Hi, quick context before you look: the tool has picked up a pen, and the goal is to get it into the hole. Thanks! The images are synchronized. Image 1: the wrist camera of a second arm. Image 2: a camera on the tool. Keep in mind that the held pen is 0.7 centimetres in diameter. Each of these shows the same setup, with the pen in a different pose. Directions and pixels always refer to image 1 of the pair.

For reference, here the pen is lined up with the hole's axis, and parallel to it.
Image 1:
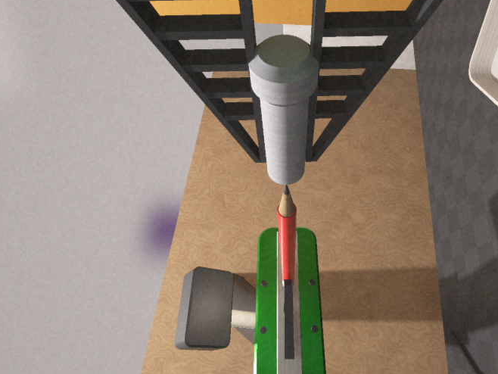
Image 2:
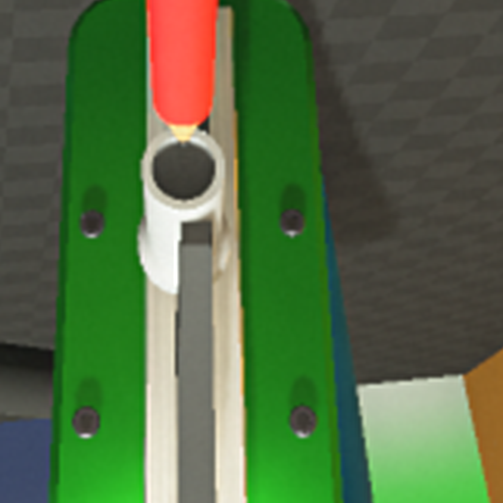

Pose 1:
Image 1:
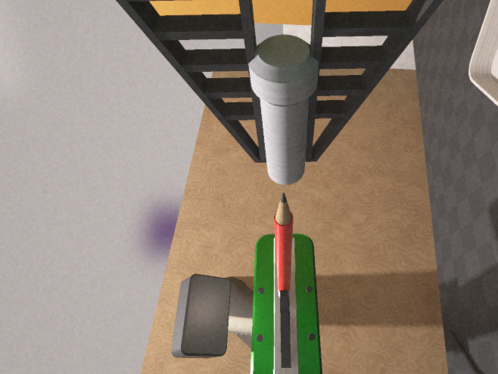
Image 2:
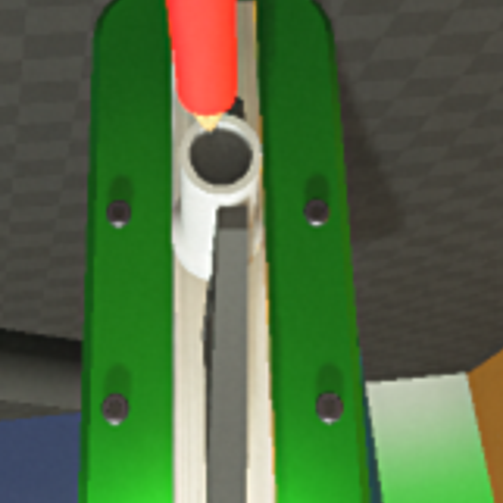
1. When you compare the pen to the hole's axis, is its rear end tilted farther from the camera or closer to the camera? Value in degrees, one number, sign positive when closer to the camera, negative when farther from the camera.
1.8

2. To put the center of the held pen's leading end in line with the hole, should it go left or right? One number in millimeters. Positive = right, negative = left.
1.0

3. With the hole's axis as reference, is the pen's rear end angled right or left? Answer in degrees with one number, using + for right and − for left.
-0.9
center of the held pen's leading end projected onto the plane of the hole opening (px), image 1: (282, 173)
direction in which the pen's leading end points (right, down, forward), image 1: [0.00, -0.57, -0.82]
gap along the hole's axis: 11.8 mm

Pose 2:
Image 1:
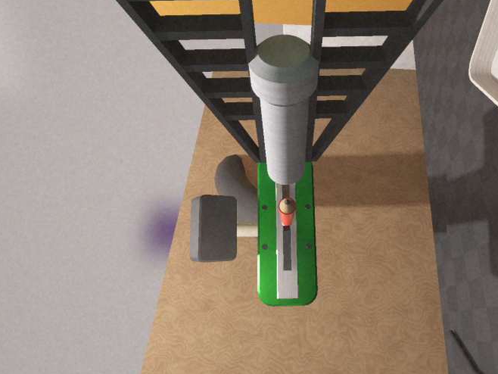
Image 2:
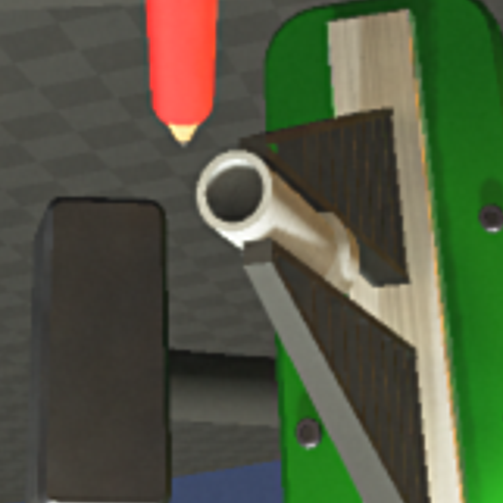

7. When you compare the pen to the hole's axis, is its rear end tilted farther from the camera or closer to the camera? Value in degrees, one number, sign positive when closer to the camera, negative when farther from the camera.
-21.2

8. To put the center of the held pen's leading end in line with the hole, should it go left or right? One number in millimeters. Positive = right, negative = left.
-0.2

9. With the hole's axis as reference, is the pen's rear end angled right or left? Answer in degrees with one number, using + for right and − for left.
-0.2
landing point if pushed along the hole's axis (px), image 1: (286, 167)
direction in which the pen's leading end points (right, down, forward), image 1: [0.00, -0.21, -0.98]
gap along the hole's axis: 20.4 mm
